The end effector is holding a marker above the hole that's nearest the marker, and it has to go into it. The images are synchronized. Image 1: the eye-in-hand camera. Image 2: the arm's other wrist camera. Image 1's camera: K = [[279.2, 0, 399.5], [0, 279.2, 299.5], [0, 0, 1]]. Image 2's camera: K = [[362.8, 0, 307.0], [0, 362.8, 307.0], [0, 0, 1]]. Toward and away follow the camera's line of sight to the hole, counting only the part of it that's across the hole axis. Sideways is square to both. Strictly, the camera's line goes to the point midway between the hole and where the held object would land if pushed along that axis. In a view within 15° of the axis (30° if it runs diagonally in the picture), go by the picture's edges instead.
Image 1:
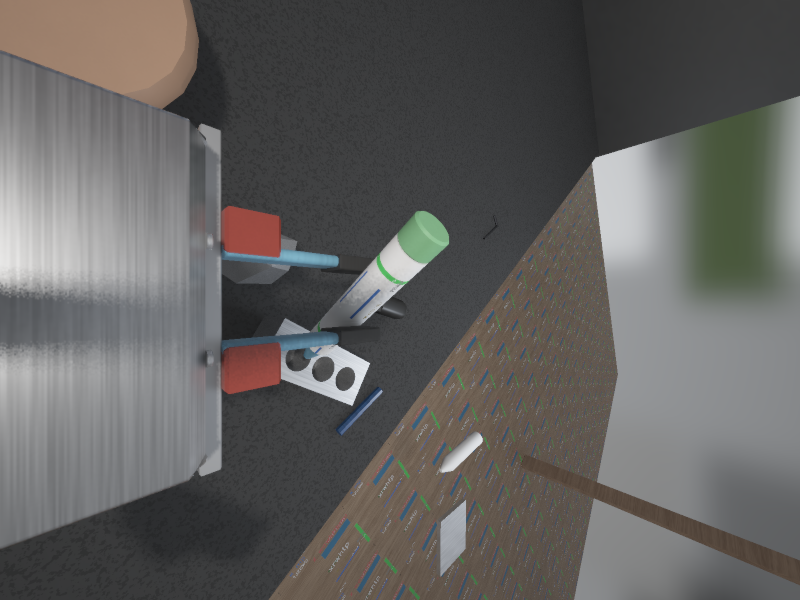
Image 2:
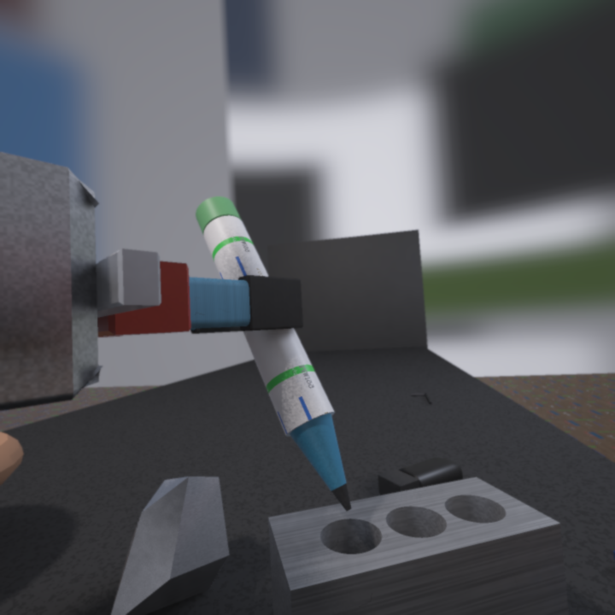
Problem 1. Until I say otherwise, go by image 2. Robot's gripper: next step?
Swing the marker's rear end 23° to the right and 22° toward the viewer, pivoting on its leading end. Then slide it straight in.
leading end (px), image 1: (303, 359)
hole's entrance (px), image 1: (298, 357)
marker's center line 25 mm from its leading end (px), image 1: (320, 342)
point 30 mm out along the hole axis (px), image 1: (321, 365)
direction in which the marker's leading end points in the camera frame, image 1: [-0.60, 0.53, 0.60]
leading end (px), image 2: (349, 509)
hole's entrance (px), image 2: (350, 535)
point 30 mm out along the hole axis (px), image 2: (344, 430)
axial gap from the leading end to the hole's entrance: 7 mm
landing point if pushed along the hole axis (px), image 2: (350, 535)
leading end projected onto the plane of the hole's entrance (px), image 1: (298, 357)
